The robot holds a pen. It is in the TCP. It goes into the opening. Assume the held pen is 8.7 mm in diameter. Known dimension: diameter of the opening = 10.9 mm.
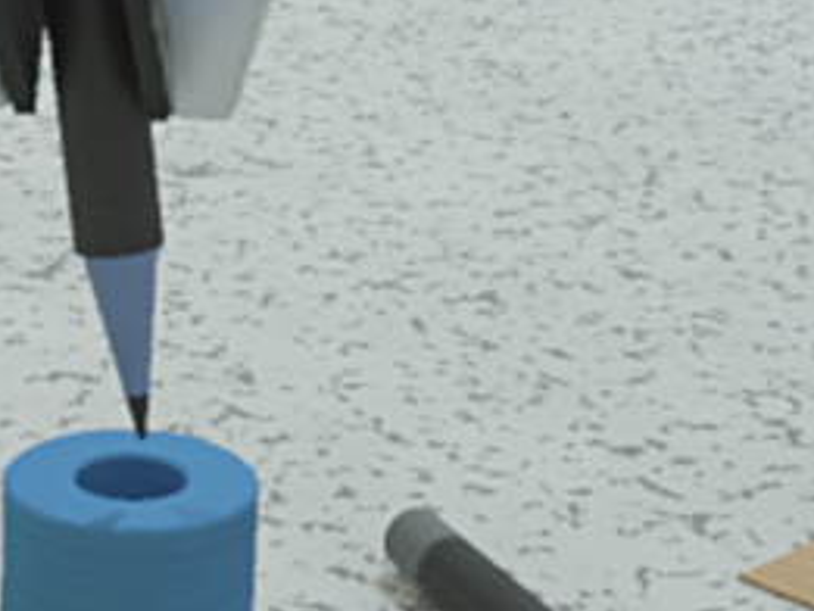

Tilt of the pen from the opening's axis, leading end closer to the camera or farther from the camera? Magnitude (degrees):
closer, 6°

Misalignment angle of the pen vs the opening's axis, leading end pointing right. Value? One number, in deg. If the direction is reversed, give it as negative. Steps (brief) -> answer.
Leading end at x=142, y=439
30 mm back along its center line: x=105, y=127
If it were straight, that would be at x=151, y=133
The difference has a component of 46.5 px left
At about 10.96 px/mm, that's 46.5 / 10.96 = 4.2 mm
Its top leans asin(4.2 / 30) = 8° that way, so its leading end points right
So: 8

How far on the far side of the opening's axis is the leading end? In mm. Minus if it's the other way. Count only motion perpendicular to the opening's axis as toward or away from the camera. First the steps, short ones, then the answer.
Leading end at x=142, y=439, opening at x=131, y=476
Gap along the axis ≈ 5.7 mm
Pushed straight in, it lands at x=140, y=495
Its miss has a component of 18.4 px closer to the camera
Scale that way ≈ 4.23 px/mm
Offset = 18.4 / 4.23 = 4.3 mm
So: -4.3
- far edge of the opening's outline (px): x=131, y=454
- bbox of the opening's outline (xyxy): [74, 454, 187, 499]
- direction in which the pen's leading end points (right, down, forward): [0.12, 0.97, 0.22]
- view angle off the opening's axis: 66°
